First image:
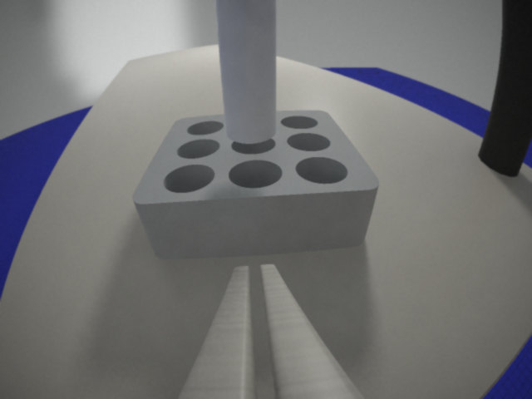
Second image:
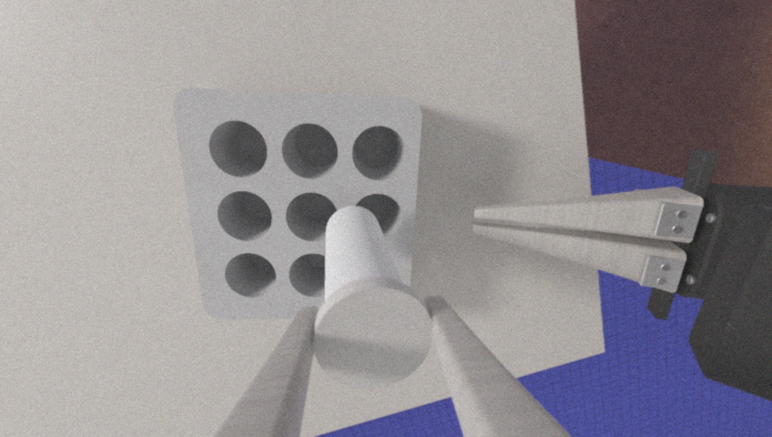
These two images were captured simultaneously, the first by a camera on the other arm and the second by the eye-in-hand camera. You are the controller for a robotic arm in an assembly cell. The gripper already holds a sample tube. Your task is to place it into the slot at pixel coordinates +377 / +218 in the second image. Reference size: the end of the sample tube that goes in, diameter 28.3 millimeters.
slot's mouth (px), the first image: [255, 172]
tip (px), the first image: [251, 132]
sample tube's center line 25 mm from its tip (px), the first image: [249, 91]
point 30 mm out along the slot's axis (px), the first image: [252, 122]
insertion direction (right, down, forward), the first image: [0.03, 0.80, 0.60]
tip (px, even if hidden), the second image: [352, 230]
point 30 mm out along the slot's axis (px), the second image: [380, 237]
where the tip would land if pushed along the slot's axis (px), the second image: [353, 219]
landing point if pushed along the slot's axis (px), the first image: [252, 161]
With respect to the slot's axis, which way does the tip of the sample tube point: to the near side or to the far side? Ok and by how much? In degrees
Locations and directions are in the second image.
0°
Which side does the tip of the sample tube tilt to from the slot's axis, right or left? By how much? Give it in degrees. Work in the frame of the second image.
left, 5°
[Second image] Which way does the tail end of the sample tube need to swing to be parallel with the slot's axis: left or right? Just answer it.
left
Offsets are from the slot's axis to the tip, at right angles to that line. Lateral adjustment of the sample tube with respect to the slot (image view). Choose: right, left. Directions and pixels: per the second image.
Right
